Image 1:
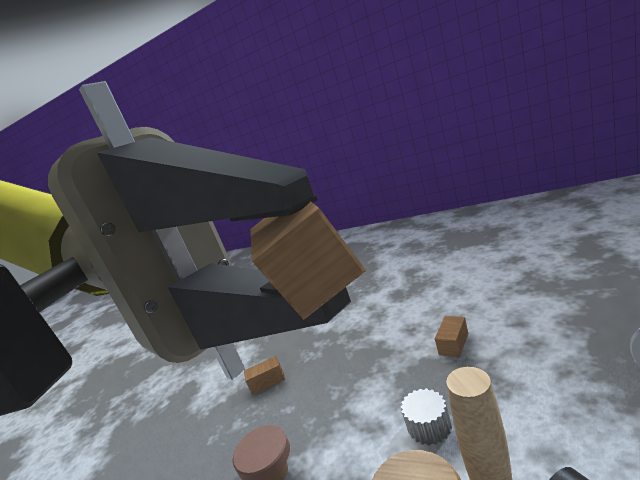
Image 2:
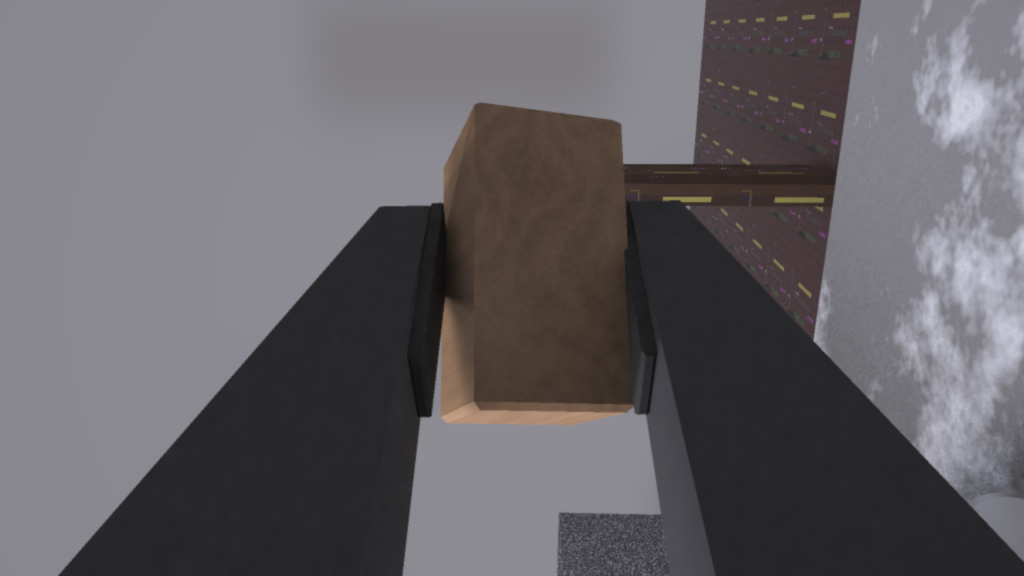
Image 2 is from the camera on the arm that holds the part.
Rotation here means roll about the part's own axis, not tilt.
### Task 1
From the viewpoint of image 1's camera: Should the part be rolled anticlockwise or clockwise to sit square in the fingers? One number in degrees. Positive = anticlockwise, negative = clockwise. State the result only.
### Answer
-18
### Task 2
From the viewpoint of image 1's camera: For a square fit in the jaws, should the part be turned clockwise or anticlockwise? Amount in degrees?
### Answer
clockwise, 18°
